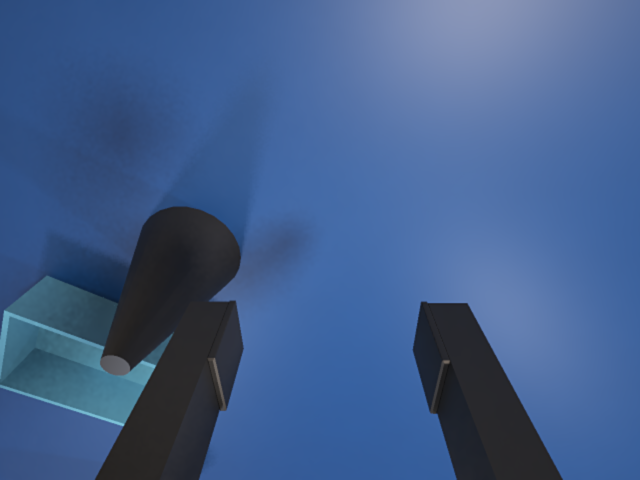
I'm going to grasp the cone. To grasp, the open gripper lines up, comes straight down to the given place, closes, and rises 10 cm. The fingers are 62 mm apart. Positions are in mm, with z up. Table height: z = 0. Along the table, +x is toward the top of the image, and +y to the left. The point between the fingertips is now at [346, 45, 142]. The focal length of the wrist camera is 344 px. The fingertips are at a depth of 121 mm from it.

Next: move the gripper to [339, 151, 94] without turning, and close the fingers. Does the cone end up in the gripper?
No

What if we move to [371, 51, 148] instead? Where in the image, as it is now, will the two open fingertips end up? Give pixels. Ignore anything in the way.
[207, 276] and [412, 277]

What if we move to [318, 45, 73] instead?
[272, 277] and [382, 277]

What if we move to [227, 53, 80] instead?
[268, 391] and [359, 392]

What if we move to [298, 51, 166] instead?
[222, 470] and [393, 474]
